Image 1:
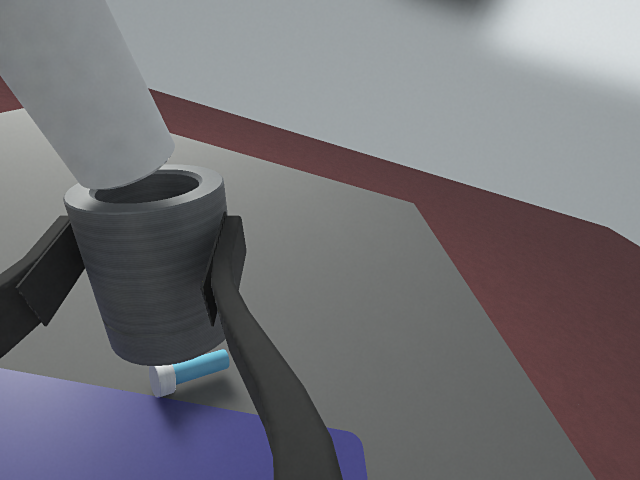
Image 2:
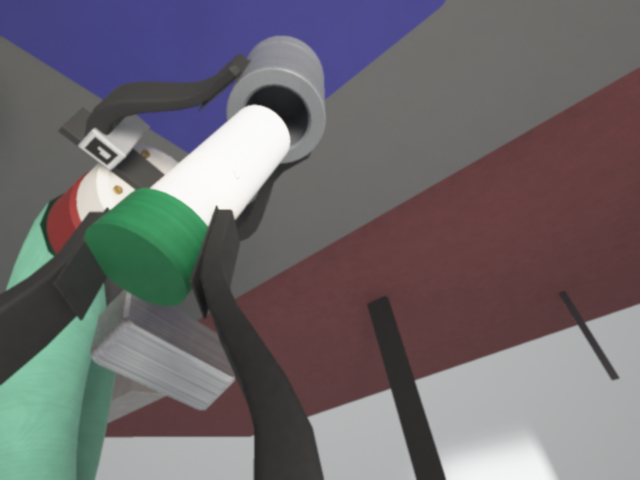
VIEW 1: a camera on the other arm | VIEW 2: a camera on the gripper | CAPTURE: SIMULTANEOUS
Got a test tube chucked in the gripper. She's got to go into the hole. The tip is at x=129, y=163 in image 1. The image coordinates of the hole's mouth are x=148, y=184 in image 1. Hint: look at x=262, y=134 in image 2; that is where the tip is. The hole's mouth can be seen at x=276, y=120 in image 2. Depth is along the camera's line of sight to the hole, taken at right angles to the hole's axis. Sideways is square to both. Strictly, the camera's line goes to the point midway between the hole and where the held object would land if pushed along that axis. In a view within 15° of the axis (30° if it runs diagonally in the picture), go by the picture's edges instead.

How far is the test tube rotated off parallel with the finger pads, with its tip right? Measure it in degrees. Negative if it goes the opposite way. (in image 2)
19
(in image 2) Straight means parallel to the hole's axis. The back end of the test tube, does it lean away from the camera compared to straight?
Yes
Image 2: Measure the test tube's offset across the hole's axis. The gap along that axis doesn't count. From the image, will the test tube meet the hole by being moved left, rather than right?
No
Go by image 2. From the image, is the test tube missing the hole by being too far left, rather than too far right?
Yes
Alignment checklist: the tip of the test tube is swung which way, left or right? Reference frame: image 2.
right
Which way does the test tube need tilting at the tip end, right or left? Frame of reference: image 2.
Left
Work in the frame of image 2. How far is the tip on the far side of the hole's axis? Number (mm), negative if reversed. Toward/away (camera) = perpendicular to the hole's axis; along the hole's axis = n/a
3.9
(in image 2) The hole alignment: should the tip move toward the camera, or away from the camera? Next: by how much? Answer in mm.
3.9 mm toward
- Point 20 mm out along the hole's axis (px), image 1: x=131, y=103
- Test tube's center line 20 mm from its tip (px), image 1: x=79, y=79
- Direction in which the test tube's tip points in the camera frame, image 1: [0.19, 0.72, 0.67]
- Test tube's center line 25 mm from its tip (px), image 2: x=231, y=167
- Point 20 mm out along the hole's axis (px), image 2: x=271, y=144
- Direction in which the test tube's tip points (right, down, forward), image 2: [0.33, -0.64, 0.69]
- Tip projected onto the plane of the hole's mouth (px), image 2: x=264, y=126
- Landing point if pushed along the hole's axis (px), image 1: x=136, y=191
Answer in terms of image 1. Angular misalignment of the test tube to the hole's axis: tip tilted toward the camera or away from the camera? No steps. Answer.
Away
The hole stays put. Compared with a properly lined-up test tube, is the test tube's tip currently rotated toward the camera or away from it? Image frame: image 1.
The tip is rotated 9° away from the camera.
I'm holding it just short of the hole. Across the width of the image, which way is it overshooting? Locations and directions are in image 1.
To the left.
